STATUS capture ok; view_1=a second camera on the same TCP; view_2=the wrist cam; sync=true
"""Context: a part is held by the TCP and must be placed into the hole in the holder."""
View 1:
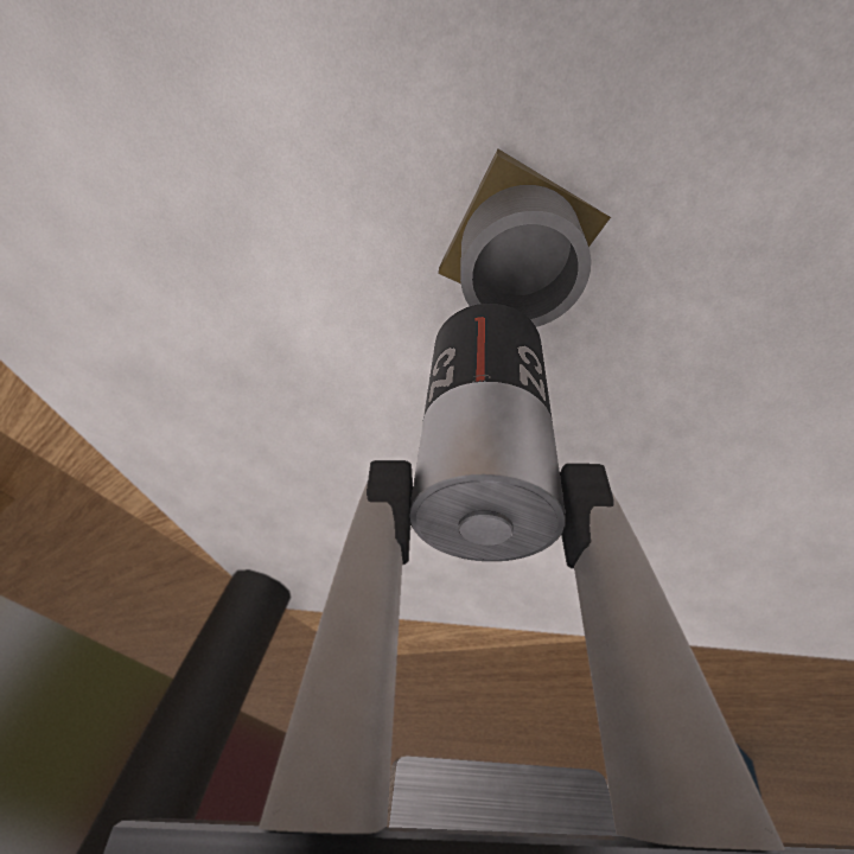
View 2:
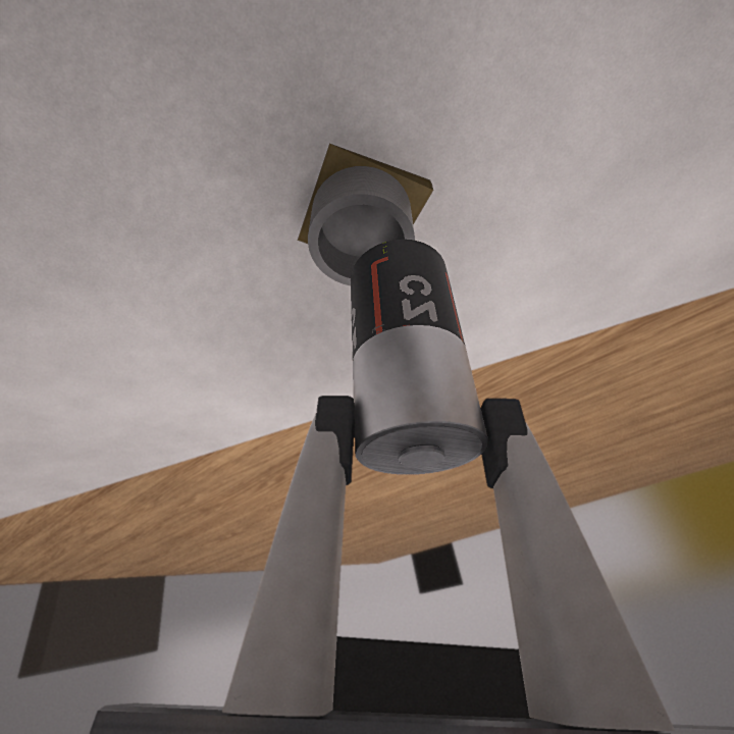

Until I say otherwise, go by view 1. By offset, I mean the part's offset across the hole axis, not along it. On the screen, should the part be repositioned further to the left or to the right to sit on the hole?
It should be repositioned further to the right.

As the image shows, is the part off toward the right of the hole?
No

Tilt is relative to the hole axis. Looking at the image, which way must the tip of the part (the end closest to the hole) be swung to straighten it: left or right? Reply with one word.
left

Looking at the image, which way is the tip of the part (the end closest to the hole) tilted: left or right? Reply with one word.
right

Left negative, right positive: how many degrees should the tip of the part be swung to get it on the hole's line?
-1.5°

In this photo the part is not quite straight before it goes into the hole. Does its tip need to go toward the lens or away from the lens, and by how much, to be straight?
Toward the lens, 2.8°

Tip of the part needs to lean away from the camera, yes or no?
No

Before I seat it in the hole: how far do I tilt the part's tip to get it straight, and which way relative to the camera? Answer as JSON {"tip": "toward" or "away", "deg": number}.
{"tip": "toward", "deg": 2.8}

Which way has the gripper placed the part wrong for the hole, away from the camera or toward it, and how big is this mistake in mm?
Away from the camera, 4.1 mm.

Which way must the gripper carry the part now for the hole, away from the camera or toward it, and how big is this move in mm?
Toward the camera, 4.1 mm.
